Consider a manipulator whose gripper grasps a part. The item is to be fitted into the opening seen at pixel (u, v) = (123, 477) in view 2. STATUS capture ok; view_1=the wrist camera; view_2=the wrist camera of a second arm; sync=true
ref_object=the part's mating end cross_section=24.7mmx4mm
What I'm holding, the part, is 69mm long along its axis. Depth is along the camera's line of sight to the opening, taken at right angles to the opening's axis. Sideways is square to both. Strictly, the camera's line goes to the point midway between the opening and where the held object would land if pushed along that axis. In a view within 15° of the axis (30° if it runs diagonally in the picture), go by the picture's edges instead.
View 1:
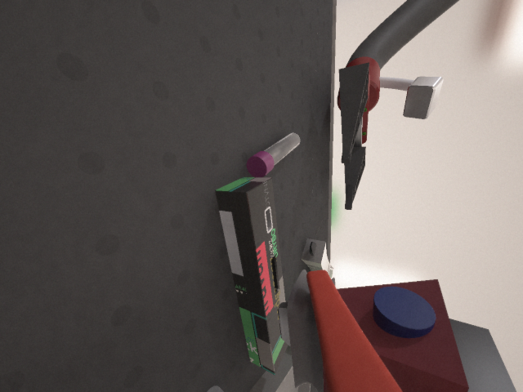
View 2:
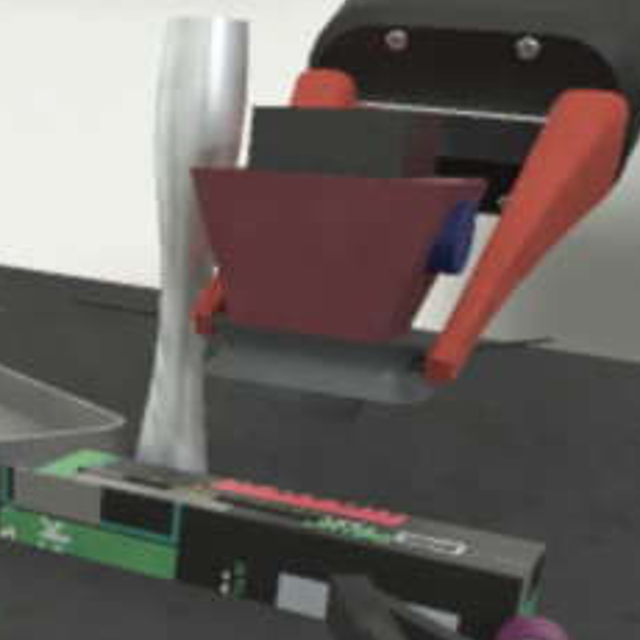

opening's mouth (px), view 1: (281, 320)
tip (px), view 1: (281, 321)
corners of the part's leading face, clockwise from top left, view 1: (281, 302), (284, 333), (282, 339), (278, 307)
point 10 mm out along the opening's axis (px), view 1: (295, 326)
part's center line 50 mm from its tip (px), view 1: (411, 375)
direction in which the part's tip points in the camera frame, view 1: [-0.86, -0.06, 0.51]
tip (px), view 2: (308, 419)
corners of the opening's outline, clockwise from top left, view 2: (75, 470), (84, 466), (173, 485), (165, 489)
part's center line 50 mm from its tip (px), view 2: (336, 203)
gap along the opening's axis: 15.7 mm
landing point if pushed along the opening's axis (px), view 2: (300, 481)
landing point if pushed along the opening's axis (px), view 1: (253, 309)

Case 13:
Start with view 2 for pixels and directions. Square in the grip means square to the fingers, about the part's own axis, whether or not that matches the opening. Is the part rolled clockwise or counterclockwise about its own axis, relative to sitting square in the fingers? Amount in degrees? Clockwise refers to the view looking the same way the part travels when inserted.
0 degrees

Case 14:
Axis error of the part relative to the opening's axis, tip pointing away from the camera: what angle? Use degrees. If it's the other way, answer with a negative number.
0

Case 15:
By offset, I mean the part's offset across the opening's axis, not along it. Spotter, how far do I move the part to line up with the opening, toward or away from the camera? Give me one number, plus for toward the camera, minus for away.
+9.4 mm
